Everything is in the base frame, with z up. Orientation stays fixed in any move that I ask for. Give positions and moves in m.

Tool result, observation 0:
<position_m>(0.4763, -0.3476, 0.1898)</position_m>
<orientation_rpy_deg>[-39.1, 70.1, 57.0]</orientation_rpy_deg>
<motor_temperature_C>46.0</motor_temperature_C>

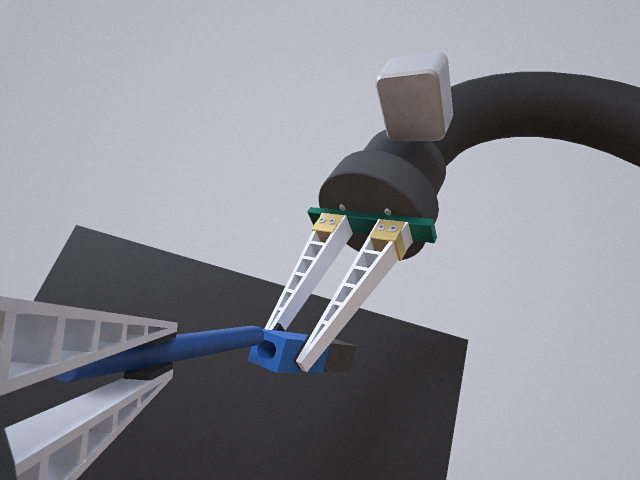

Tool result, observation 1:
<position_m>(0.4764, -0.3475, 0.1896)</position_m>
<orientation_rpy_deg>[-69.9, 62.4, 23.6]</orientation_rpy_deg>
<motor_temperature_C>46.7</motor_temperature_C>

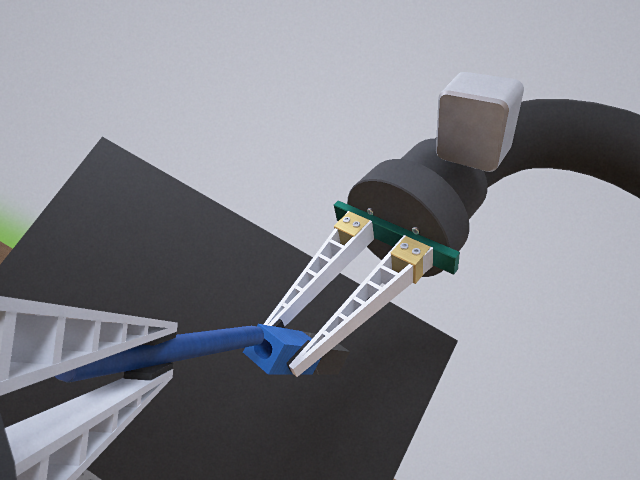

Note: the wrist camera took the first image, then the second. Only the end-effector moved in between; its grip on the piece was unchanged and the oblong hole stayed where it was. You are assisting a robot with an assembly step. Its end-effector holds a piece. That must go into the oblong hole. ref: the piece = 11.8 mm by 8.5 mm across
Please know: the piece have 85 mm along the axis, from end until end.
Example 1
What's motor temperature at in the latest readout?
46.7 C
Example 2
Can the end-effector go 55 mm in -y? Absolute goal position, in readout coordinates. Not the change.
(0.4764, -0.4025, 0.1896)
